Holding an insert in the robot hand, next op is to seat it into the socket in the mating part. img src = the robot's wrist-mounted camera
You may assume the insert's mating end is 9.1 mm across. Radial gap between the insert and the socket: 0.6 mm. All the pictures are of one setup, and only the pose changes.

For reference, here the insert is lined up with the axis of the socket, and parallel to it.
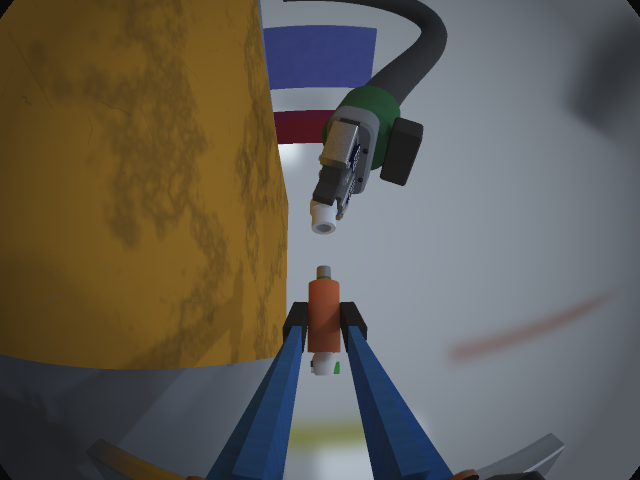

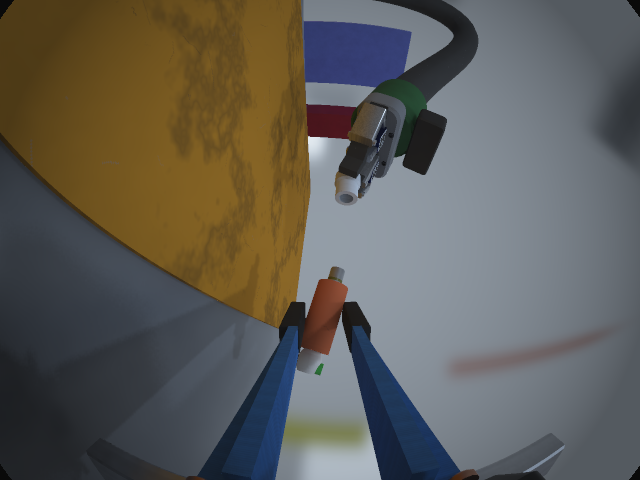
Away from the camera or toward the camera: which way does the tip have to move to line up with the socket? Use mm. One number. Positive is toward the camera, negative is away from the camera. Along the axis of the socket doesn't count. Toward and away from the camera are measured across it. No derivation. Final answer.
3

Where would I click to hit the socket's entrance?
(346, 198)

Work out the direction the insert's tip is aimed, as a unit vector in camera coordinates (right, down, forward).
[0.30, -0.84, 0.44]

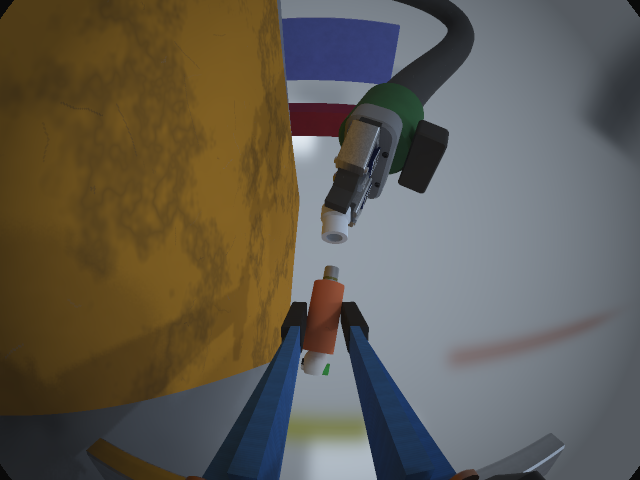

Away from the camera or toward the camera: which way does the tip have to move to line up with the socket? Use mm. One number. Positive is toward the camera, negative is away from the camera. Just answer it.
7

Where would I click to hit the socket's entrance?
(334, 237)

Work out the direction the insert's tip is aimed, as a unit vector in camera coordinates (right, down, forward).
[0.18, -0.89, 0.43]

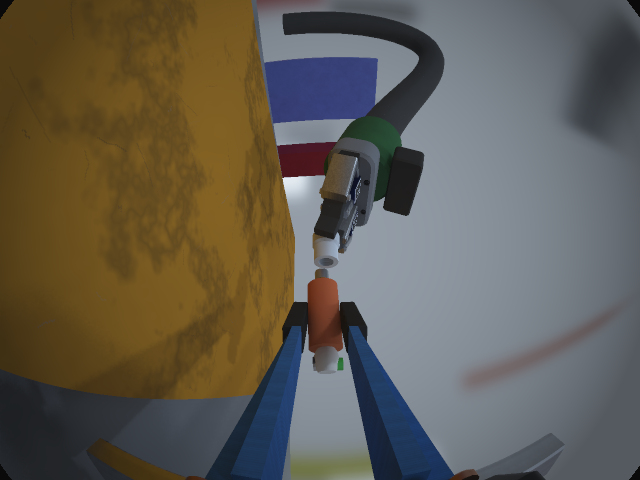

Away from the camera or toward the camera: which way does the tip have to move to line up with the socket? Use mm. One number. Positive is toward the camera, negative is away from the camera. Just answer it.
-2

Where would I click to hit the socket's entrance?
(326, 262)

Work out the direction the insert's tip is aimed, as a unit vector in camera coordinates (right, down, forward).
[-0.04, -0.73, 0.68]

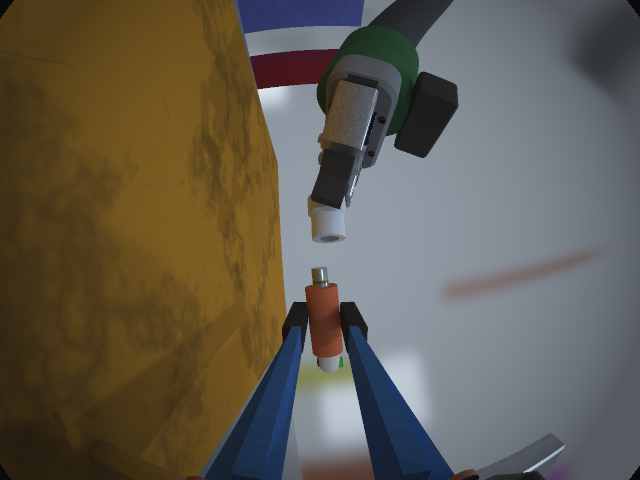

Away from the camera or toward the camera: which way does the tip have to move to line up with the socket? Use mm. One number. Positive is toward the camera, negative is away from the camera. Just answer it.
21

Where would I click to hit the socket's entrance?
(328, 239)

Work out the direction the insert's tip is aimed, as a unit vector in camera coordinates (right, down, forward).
[-0.10, -0.99, 0.00]

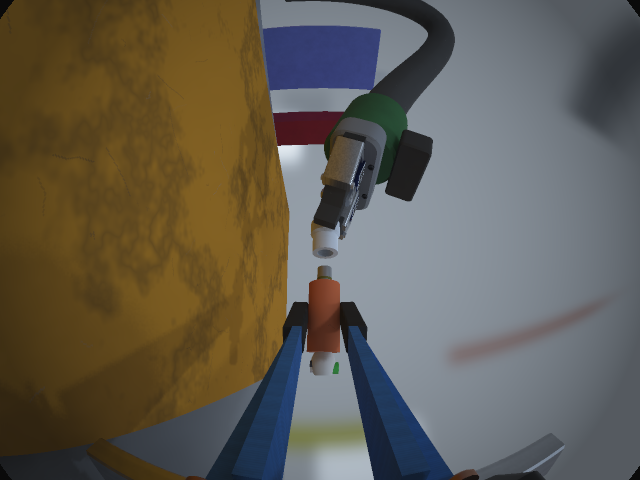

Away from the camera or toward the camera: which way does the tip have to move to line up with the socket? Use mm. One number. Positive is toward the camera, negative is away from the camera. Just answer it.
1

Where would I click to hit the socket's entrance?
(325, 253)

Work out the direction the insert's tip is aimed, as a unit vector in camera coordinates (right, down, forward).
[0.02, -0.87, 0.49]

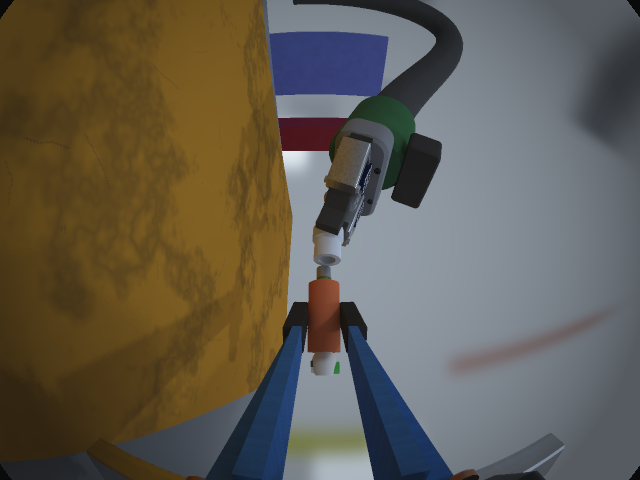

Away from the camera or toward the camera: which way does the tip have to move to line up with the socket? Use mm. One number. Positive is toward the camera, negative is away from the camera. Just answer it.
7

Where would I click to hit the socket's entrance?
(327, 260)

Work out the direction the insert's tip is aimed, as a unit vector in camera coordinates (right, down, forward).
[0.00, -0.87, 0.49]
